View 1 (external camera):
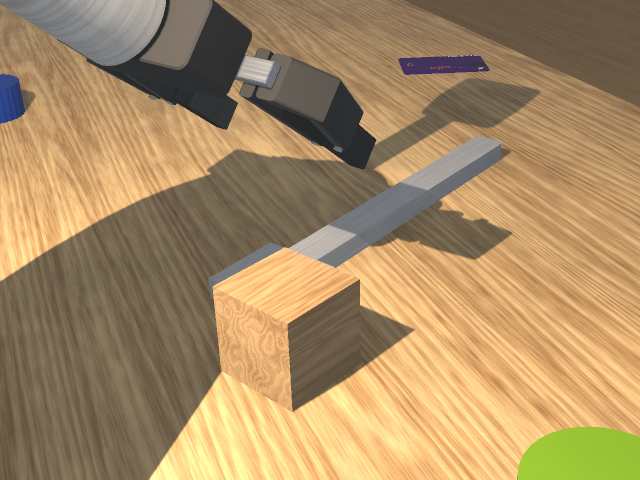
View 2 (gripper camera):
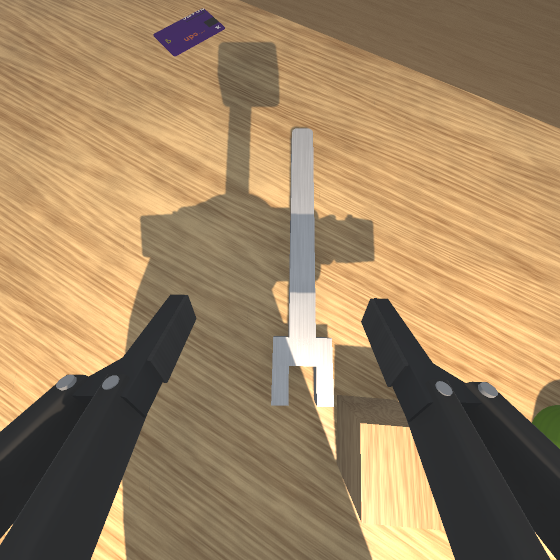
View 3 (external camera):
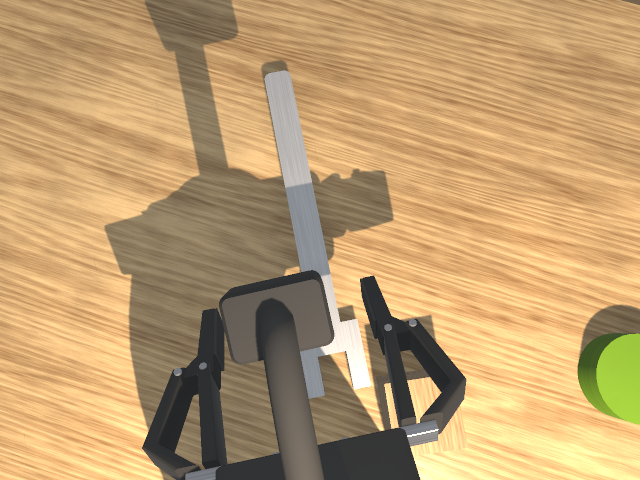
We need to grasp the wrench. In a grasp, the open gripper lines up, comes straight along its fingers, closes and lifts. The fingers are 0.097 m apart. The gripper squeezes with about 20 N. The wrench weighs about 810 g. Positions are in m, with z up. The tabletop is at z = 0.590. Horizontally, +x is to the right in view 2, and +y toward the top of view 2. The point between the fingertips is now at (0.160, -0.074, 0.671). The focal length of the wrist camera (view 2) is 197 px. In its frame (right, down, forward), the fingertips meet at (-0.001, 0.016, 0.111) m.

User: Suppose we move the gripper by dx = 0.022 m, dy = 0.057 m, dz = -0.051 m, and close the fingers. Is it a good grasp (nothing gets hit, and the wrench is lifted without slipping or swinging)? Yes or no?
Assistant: No
